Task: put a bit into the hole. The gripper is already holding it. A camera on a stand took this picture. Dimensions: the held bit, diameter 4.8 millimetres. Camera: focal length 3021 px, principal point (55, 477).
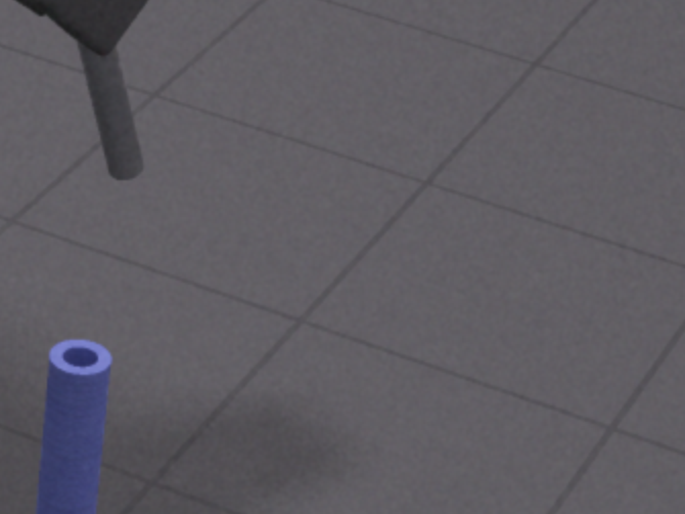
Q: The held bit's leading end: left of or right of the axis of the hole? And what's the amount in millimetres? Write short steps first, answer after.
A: Lower end at (126, 170), hole at (80, 357)
Gap along the axis ≈ 30.2 mm
Pushed straight in, it lands at (107, 359)
Its miss has a component of 27.5 px right
Scale that way ≈ 7.2 px/mm
Offset = 27.5 / 7.2 = 3.8 mm
Answer: 3.8 mm right

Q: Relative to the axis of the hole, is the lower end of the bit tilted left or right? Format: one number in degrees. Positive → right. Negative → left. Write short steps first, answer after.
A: Lower end at (126, 170)
10 mm back along its center line: (113, 114)
If it were straight, that would be at (133, 104)
The difference has a component of 19.0 px left
At about 7.64 px/mm, that's 19.0 / 7.64 = 2.5 mm
Its tail end leans asin(2.5 / 10) = 14° that way, so its lower end points right
Answer: +14

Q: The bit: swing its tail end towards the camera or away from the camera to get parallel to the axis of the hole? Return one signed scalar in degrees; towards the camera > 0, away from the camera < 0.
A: -13

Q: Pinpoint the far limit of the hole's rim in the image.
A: (81, 347)

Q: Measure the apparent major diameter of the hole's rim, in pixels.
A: 36

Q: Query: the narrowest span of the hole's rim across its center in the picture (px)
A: 20

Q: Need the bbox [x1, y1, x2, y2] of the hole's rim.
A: [62, 346, 98, 367]

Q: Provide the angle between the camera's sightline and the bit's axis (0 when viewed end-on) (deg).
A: 48
